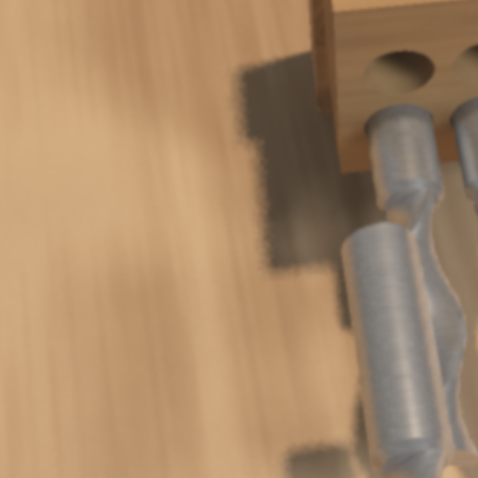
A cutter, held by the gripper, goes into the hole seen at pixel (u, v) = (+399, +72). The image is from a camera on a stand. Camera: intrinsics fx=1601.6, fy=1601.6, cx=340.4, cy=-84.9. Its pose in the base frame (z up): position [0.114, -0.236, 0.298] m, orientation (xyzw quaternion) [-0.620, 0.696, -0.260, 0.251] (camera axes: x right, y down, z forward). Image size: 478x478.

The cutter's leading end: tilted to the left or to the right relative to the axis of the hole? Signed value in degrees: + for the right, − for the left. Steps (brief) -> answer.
Leading end at (378, 240)
30 mm back along its center line: (404, 402)
If it were straight, that would be at (401, 406)
The difference has a component of 3.4 px to the right
At about 6.39 px/mm, that's 3.4 / 6.39 = 0.5 mm
Its tail end leans asin(0.5 / 30) = 1° that way, so its leading end points to the left
=> -1

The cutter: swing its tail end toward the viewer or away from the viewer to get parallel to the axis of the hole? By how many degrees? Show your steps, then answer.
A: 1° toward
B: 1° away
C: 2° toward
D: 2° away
Leading end at (378, 240)
30 mm back along its center line: (404, 402)
If it were straight, that would be at (401, 406)
The difference has a component of 3.6 px toward the viewer
At about 2.84 px/mm, that's 3.6 / 2.84 = 1.3 mm
Its tail end leans asin(1.3 / 30) = 2° that way, so its leading end points away from the viewer
=> D

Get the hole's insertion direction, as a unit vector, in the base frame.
[1.00, 0.00, 0.00]

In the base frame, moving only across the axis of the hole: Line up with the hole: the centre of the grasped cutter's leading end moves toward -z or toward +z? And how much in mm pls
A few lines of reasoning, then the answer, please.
Move to the right ≈ 8.0 mm, along [0.00, -1.00, 0.08]
Move away from the viewer ≈ 5.5 mm, along [0.00, -0.08, -1.00]
z: 8.0 × 0.08 + 5.5 × -1.0 = -4.9 mm
=> -z, 4.9 mm

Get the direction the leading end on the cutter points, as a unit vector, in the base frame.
[1.00, 0.01, -0.04]

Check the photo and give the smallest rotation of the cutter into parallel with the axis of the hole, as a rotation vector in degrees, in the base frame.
[0, -3, -1]

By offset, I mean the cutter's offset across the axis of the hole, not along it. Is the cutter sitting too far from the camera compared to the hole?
No

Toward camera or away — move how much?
5.5 mm away from the camera.

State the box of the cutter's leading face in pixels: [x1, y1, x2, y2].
[348, 222, 408, 257]

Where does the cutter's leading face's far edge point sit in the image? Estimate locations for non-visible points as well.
(381, 256)

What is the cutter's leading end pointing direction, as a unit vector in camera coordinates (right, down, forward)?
[-0.12, -0.70, 0.70]

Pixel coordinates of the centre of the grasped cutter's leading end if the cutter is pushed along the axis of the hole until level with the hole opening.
(353, 61)
